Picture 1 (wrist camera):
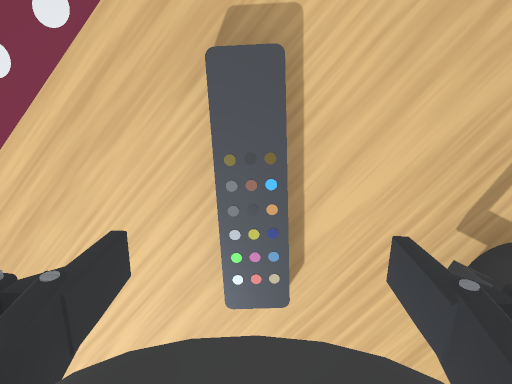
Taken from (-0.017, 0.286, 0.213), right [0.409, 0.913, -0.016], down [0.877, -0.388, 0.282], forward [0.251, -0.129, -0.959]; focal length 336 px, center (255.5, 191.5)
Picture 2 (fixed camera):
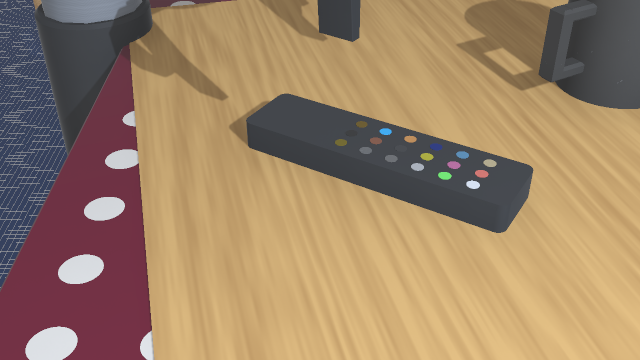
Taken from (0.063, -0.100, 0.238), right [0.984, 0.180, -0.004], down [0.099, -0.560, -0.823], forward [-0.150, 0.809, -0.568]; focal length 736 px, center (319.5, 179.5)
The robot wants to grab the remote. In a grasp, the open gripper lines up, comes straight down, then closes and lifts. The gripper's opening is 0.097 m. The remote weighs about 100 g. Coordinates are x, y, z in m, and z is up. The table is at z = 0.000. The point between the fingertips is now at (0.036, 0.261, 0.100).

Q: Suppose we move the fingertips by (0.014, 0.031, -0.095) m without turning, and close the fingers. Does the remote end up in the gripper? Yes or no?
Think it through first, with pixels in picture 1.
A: Open fingertips: (237, 186) and (389, 189)
Their height above the table: 0.006 m
Way in: a finger hits the remote at (236, 177).
Answer: No

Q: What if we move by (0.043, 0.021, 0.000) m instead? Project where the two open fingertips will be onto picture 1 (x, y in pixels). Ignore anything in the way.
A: (229, 324) and (474, 329)

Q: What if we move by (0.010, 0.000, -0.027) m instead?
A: (162, 244) and (375, 248)
